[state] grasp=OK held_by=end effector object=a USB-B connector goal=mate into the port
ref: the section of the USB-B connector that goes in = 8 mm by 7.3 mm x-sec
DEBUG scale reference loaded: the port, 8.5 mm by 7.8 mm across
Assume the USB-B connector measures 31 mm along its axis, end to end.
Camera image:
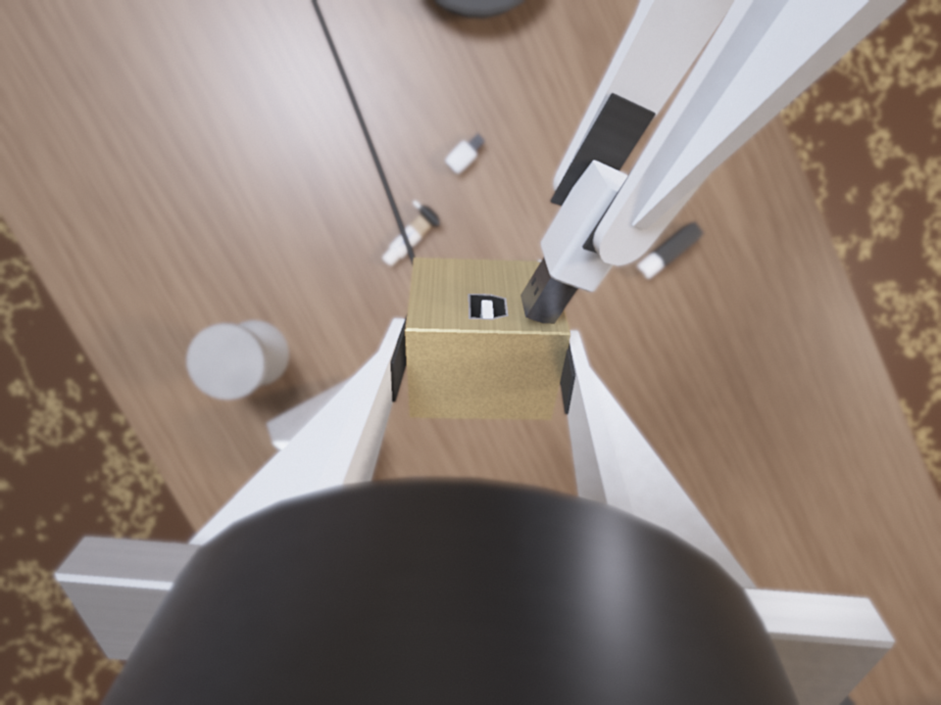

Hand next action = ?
Tilt the USB-B connector's back end 21 degrees left and 5 degrees towards the camera, pivoting on its tip. Twist it 2 degrees clockwise, as seen from its back end. Move the USB-B connector 10.8 mm left and 1.6 mm away from the camera. Then guide it straight in.
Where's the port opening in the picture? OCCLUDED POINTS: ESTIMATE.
(487, 306)
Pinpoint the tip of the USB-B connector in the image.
(537, 311)
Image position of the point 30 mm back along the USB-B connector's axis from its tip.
(616, 189)
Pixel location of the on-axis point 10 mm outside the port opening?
(491, 268)
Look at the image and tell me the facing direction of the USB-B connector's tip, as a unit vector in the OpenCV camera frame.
[-0.41, 0.70, 0.59]
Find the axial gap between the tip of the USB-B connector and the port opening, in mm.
1.4 mm
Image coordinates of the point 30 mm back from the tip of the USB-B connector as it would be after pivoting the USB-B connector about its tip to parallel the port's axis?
(559, 177)
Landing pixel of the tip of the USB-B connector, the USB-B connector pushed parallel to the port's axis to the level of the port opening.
(536, 317)
